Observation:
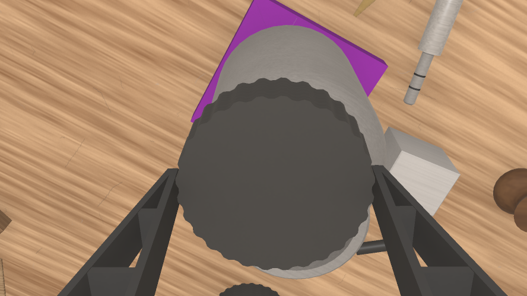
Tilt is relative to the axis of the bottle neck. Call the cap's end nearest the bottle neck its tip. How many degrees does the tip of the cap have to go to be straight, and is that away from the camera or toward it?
2°, away from the camera
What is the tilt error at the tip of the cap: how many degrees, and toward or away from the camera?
2° toward the camera
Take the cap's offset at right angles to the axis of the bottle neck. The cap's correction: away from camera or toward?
Away from the camera.
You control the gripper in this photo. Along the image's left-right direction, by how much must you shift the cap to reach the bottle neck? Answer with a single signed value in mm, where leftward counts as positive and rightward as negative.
-6.0 mm
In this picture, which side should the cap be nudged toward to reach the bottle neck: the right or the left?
It should be nudged toward the right.
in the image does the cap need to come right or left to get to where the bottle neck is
right
